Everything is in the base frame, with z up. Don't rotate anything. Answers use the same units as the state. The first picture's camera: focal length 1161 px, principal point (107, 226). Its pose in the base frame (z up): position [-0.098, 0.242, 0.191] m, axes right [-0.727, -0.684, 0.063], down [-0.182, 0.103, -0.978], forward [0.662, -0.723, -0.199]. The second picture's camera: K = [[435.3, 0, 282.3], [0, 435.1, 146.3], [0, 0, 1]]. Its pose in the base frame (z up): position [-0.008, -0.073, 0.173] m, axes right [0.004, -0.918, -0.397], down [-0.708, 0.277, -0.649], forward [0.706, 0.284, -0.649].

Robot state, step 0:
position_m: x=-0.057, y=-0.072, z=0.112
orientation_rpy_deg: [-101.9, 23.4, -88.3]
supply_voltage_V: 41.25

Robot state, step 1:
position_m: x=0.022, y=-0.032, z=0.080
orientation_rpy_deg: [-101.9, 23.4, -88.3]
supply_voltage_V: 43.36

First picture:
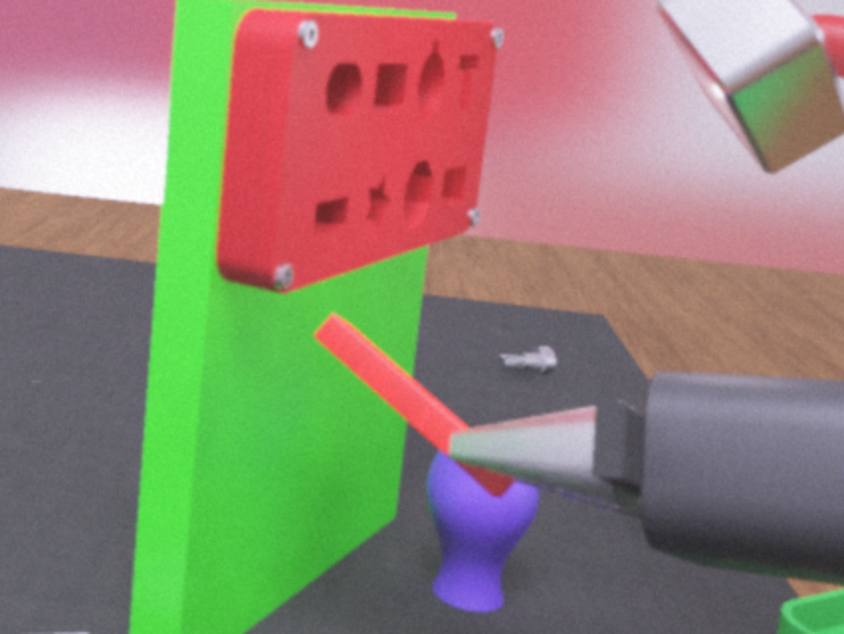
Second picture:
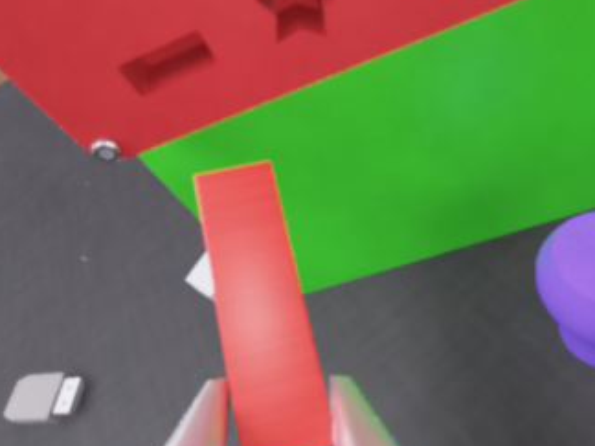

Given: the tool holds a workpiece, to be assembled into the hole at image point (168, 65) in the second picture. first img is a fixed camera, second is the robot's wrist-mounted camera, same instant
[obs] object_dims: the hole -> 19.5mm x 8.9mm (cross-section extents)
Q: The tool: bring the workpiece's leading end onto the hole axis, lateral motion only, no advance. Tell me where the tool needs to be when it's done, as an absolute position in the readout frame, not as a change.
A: x=0.022, y=-0.033, z=0.111
